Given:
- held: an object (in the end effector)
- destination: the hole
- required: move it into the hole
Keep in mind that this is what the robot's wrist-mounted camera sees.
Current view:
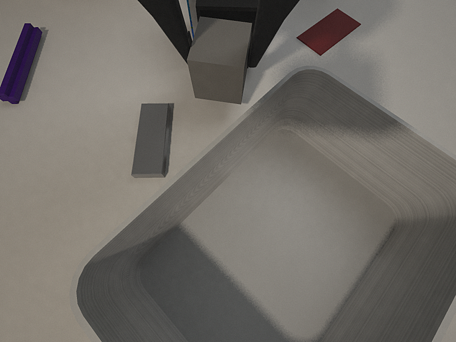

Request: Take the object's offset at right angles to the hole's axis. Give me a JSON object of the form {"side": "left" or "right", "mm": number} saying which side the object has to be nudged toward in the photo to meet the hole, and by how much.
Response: {"side": "right", "mm": 2.3}
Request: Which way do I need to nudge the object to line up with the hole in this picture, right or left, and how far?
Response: Right, 2.3 mm
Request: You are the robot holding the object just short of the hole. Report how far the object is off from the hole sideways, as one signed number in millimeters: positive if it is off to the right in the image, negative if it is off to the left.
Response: -2.3 mm
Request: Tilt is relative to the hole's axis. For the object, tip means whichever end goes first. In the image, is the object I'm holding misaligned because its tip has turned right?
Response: Yes
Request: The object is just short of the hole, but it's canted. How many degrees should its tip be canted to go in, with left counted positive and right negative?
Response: +8°
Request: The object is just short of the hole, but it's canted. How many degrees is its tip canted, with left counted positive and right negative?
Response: -8°
